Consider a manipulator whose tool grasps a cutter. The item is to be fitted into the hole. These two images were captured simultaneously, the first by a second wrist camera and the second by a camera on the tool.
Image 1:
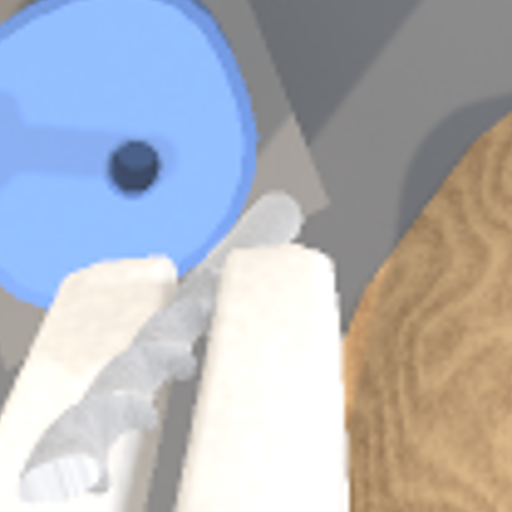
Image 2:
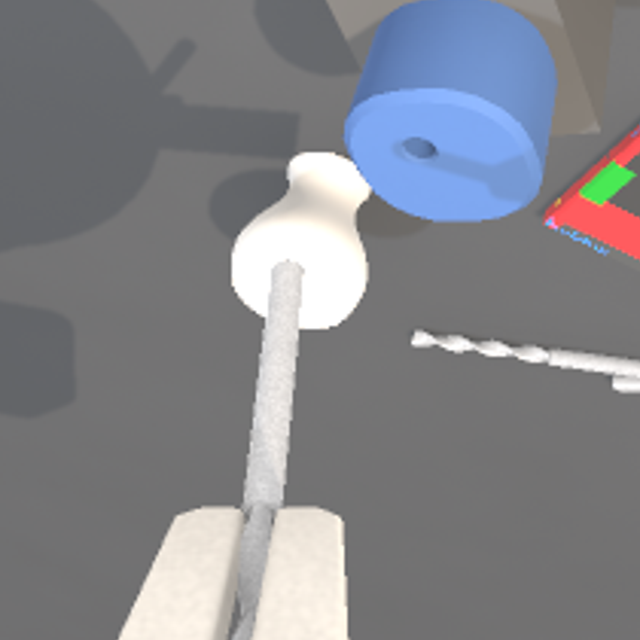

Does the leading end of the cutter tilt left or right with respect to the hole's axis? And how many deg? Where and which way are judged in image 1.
Right, 12°
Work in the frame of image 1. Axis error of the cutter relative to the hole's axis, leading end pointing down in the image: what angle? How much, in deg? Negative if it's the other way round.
-1
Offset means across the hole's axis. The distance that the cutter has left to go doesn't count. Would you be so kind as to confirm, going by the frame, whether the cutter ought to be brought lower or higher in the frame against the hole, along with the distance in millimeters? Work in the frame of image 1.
Higher, 1 mm
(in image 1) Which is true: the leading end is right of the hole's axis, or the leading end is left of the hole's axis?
Right
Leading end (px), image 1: [277, 218]
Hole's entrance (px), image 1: [134, 167]
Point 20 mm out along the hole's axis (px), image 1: [126, 215]
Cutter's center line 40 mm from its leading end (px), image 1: [120, 406]
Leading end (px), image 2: [288, 267]
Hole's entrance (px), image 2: [419, 150]
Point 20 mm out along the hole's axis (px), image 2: [374, 320]
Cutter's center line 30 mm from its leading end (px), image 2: [249, 627]
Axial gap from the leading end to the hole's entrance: 17 mm
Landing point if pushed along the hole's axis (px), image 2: [336, 127]
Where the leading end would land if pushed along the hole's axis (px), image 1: [265, 176]
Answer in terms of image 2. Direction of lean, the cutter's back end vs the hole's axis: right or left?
Right
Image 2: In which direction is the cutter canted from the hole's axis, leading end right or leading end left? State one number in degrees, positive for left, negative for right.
11
